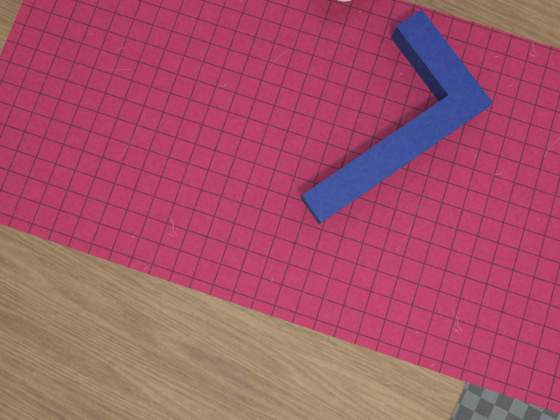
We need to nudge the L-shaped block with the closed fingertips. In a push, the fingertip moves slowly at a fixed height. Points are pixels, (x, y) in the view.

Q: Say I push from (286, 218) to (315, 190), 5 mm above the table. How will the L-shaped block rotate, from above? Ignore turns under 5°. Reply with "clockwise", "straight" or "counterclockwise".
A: straight
